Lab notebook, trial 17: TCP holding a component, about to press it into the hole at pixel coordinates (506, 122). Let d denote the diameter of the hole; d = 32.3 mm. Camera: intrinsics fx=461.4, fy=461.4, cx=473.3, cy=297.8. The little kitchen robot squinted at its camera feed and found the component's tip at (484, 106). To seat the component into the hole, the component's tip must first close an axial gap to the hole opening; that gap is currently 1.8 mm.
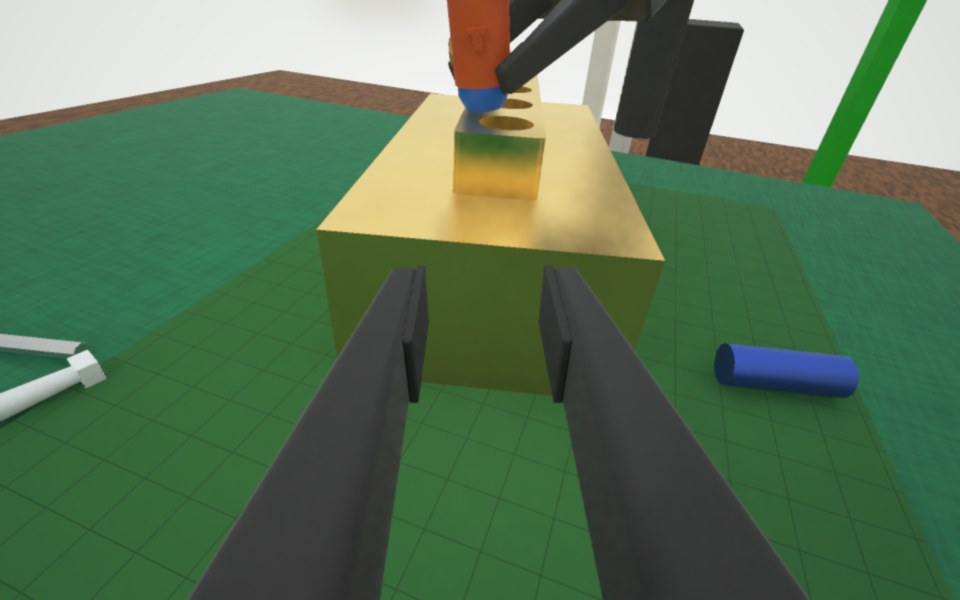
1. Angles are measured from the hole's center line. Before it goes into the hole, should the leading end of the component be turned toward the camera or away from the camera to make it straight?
toward
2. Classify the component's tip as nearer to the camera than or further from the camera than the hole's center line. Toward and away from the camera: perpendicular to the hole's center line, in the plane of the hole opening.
further
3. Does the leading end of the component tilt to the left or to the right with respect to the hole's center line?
right
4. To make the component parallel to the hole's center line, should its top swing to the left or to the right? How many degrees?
7 deg right
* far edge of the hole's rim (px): (506, 116)
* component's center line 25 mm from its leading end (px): (481, 63)
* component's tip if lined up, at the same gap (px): (506, 119)
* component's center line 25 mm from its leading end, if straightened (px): (487, 63)
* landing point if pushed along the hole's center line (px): (484, 109)
